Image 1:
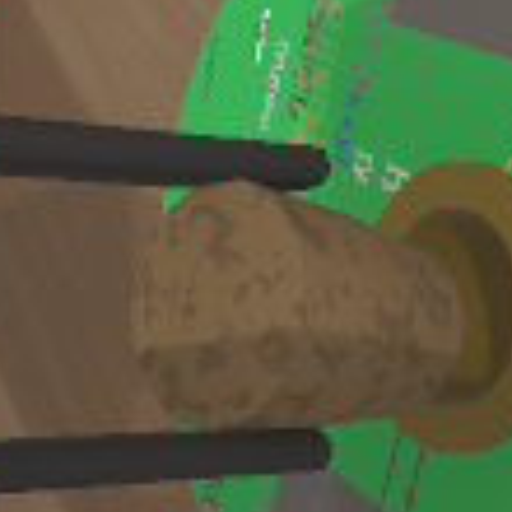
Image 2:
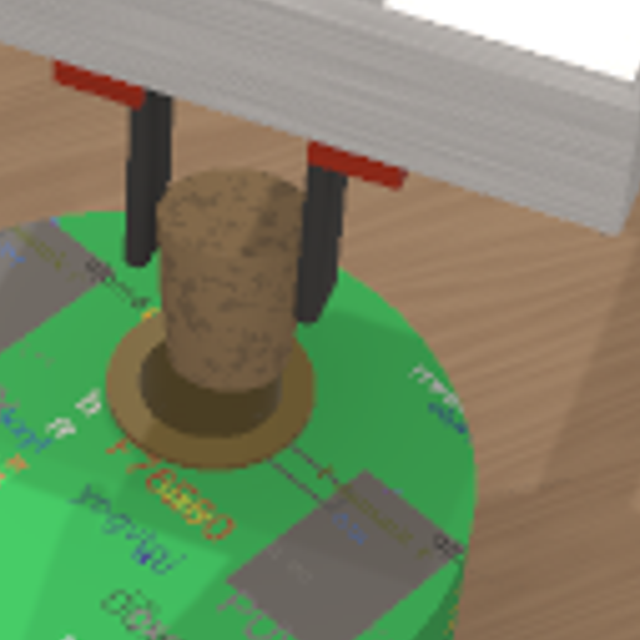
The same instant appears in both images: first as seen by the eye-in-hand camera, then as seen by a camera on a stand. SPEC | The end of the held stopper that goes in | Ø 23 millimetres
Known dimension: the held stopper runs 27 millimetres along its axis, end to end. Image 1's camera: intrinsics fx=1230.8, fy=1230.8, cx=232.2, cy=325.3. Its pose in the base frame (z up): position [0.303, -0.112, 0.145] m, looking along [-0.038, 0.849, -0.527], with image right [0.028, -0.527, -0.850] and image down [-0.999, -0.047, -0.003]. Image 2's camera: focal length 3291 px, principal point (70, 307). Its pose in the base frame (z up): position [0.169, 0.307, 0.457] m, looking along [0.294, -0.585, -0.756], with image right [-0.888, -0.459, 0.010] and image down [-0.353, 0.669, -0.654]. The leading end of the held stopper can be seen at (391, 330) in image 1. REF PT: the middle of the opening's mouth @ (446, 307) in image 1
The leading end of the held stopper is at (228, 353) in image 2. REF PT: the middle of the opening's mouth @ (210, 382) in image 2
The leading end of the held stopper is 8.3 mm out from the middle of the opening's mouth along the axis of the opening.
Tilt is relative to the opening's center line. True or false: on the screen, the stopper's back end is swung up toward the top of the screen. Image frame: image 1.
True
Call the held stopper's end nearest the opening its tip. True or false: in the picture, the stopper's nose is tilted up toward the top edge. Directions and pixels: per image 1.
False
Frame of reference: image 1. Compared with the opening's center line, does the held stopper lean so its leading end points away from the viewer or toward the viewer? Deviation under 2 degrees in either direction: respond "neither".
away
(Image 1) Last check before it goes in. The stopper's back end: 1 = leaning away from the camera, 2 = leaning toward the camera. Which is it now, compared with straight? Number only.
2
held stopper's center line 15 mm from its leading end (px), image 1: (299, 316)
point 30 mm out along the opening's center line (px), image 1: (224, 304)
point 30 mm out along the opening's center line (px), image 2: (219, 258)
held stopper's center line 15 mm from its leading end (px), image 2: (232, 276)
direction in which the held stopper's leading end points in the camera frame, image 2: [-0.01, 0.81, 0.59]
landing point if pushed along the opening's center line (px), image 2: (226, 387)
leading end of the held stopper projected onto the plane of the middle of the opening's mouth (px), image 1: (447, 330)
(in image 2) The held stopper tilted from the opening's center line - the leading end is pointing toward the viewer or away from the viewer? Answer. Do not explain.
toward
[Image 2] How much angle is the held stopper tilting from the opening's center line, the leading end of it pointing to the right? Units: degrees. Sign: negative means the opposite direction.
1
